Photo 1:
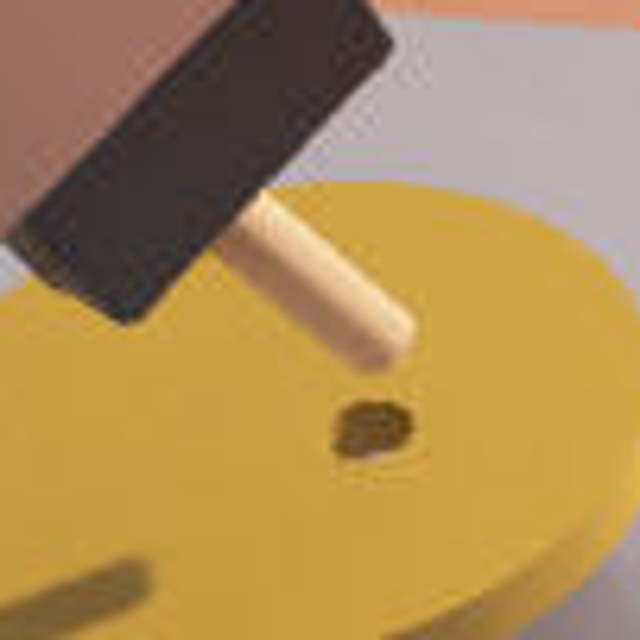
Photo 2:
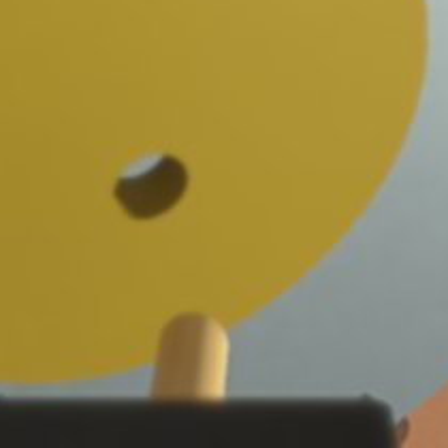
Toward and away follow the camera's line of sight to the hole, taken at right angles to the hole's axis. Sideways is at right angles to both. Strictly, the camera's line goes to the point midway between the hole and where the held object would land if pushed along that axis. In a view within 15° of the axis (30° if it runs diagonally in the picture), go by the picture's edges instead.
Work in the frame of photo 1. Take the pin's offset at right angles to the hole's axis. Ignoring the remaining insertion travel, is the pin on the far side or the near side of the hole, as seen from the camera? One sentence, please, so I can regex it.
It is on the near side.
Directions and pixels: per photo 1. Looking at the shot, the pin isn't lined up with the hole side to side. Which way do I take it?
Left
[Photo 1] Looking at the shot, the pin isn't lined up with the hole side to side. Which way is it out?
Right
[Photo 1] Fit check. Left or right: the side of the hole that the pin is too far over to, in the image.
Right
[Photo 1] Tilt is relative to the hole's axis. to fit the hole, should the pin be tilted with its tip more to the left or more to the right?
left
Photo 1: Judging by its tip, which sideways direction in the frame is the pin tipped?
Right
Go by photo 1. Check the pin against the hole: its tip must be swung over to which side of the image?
Left
